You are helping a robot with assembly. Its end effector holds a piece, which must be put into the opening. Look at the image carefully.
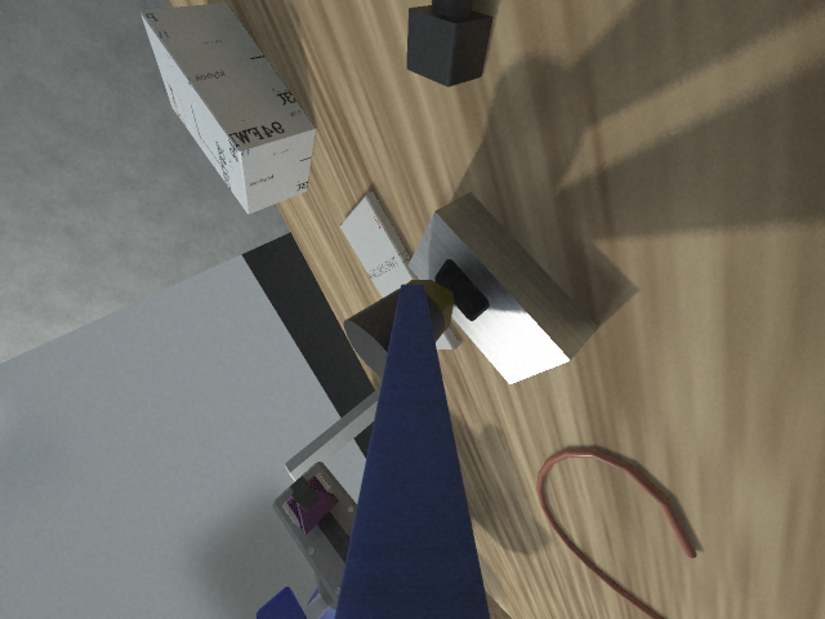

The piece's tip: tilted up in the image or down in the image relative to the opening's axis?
Up

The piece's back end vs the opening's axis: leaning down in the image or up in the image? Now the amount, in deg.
5° down

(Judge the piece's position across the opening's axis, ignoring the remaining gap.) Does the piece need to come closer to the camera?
Yes.

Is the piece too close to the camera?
No.

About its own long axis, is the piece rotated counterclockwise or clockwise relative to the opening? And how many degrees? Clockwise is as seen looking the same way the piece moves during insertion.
25° counterclockwise

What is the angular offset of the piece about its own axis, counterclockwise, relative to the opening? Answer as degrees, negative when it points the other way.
+25
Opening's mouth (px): (460, 291)
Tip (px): (441, 293)
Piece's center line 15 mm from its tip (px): (409, 322)
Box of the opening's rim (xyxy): [436, 260, 488, 319]

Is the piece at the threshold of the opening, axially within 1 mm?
Yes
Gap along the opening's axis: 0.6 mm
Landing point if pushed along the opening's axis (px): (443, 292)
